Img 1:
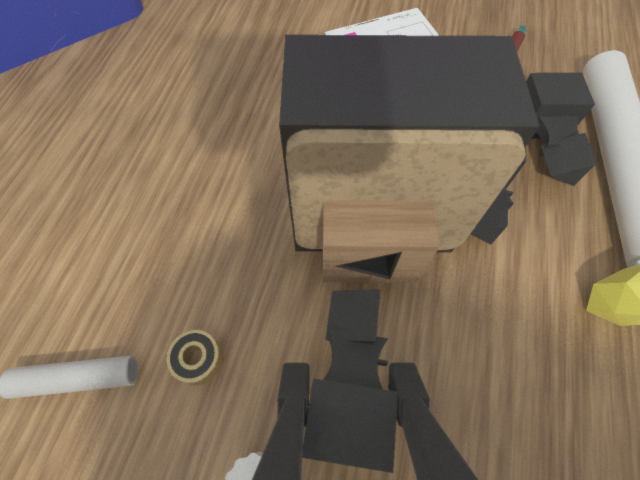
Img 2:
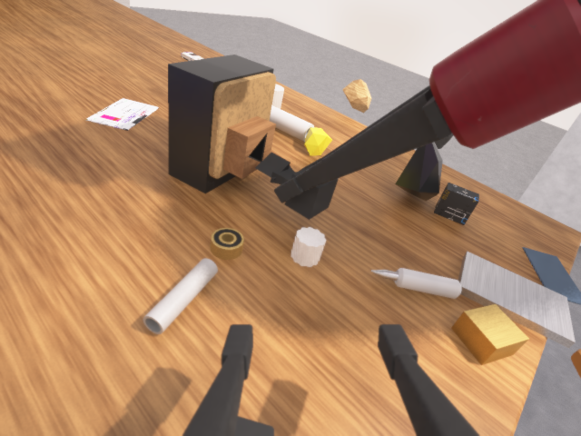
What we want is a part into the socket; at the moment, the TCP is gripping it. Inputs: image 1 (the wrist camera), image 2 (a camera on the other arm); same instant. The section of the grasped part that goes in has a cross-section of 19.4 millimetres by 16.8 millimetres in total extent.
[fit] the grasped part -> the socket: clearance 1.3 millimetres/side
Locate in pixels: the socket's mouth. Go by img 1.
(375, 266)
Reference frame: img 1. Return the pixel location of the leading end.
(361, 294)
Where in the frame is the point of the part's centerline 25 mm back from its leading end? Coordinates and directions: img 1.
(354, 361)
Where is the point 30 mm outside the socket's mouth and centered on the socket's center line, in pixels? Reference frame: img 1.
(379, 347)
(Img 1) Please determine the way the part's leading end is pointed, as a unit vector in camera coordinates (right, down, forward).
[0.15, -0.89, 0.44]
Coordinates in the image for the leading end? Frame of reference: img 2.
(264, 164)
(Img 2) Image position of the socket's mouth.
(259, 150)
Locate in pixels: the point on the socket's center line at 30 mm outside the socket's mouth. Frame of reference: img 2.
(292, 165)
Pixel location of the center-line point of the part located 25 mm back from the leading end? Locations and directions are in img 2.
(289, 179)
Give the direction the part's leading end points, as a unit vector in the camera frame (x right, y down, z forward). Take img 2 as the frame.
[-0.78, -0.49, 0.39]
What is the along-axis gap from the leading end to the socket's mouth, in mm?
9
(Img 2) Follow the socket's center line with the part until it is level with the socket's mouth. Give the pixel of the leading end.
(254, 160)
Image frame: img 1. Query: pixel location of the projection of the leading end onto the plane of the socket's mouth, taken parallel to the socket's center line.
(360, 272)
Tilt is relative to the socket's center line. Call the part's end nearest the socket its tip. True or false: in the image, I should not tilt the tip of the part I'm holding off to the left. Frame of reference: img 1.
False
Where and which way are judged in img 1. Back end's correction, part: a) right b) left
a
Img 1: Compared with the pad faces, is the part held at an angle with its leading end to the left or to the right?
right
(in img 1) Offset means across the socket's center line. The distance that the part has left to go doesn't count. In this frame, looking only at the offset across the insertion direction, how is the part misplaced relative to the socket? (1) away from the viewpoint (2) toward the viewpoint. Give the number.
1
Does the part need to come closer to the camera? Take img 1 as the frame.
Yes.
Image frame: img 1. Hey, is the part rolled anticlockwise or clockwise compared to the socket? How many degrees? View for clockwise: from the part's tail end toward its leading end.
2.4° clockwise
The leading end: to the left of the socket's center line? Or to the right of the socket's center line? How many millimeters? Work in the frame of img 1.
6 mm left
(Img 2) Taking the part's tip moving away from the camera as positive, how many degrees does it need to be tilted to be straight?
-6.9°
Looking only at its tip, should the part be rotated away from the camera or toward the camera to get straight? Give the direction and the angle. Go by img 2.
Toward the camera, 6.9°
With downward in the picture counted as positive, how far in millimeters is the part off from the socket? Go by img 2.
+8 mm
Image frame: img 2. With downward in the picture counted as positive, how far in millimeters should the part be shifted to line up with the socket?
-8 mm
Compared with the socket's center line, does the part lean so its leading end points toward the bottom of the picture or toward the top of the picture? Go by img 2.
up
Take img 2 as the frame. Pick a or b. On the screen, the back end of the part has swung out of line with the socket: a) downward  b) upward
a
